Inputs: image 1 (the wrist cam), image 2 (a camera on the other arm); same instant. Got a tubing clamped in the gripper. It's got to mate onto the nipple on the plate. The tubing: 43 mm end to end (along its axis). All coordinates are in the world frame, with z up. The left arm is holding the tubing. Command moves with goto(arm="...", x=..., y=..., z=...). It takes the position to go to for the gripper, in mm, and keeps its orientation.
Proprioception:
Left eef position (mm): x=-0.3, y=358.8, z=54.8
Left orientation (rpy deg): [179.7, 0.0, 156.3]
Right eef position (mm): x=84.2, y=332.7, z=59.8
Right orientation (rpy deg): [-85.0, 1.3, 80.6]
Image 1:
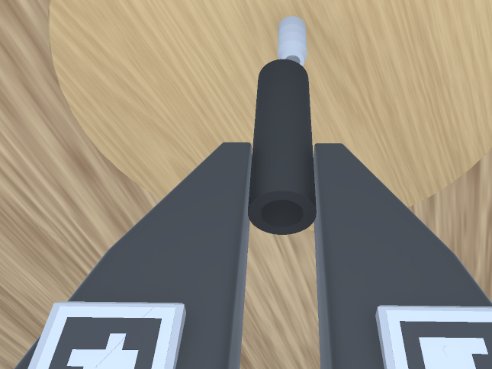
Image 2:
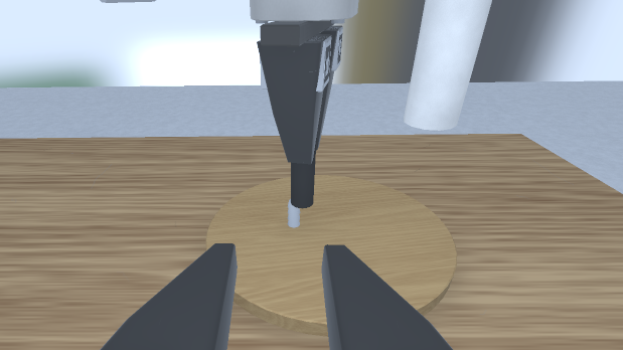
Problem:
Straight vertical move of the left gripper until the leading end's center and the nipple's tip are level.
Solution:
goto(arm="left", x=-0.3, y=358.8, z=54.3)
